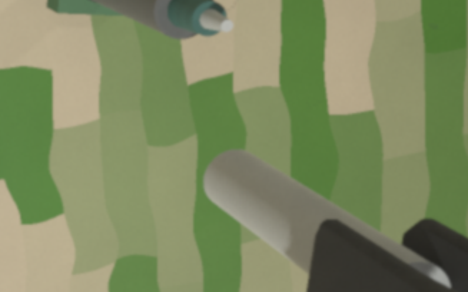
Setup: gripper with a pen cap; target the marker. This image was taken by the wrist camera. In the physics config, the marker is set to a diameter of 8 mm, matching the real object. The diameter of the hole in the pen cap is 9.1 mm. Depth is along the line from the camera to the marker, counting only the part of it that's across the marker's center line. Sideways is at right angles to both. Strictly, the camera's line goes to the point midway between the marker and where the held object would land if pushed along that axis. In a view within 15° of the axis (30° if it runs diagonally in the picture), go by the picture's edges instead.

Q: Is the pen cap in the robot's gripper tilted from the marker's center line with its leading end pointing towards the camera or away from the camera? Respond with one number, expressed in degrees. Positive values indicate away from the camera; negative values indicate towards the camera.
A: -1
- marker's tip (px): [227, 25]
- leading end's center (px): [232, 177]
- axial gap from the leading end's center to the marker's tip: 15 mm
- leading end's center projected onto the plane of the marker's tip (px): [193, 150]
